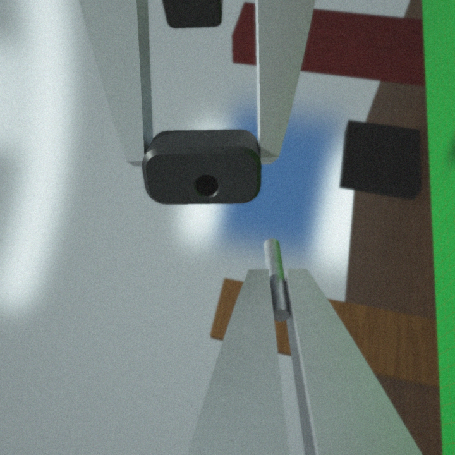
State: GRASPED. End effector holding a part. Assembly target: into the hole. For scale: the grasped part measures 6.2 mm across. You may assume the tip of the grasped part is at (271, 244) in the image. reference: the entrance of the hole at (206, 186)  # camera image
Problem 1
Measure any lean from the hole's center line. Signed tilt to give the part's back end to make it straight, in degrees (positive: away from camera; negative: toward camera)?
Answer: -2°
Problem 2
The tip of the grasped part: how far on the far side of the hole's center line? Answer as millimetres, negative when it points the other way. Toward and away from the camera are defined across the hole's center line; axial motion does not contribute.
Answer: 26
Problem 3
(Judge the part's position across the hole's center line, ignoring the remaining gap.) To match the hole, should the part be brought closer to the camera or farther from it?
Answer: Closer
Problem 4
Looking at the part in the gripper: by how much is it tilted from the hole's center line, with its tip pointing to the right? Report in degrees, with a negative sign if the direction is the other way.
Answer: 0
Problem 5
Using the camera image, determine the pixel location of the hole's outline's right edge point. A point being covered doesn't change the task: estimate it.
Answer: (218, 186)
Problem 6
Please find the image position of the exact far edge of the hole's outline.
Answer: (207, 196)
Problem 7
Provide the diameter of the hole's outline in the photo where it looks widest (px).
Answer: 23 px
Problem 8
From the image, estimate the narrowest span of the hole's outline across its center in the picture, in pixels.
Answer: 20 px
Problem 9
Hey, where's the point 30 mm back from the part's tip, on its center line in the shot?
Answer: (278, 298)
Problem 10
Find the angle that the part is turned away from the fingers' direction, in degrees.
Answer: 0 degrees
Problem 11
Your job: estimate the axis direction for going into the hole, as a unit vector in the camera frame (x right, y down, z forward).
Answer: [0.02, -0.55, 0.84]
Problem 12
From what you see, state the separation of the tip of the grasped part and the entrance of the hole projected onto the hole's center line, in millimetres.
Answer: 1 mm
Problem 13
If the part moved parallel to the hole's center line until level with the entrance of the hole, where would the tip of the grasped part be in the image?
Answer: (271, 242)
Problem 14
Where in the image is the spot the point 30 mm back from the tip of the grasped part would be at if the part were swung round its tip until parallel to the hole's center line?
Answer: (278, 296)
